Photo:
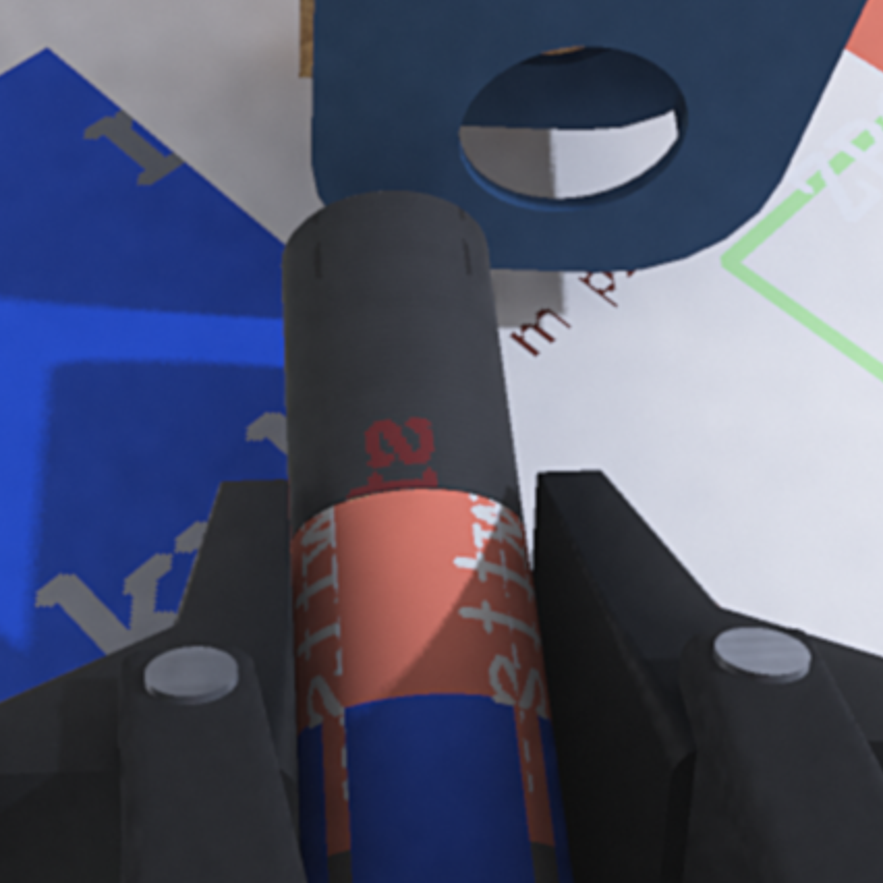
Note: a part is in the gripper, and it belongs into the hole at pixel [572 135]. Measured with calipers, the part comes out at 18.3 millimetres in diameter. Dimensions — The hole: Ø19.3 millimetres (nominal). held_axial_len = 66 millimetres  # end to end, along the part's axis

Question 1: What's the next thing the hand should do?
Tilt the part's rear end 4 degrees to the left, pivoting on its tip. Move the part 16.7 mm to the right and 6.7 mm toward the viewer. Then push it straight in.
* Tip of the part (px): (384, 258)
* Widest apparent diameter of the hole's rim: 231 px
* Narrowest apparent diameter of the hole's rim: 161 px
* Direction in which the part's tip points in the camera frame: [-0.04, -0.86, 0.50]
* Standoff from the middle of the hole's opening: 6.7 mm
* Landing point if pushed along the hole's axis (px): (384, 201)
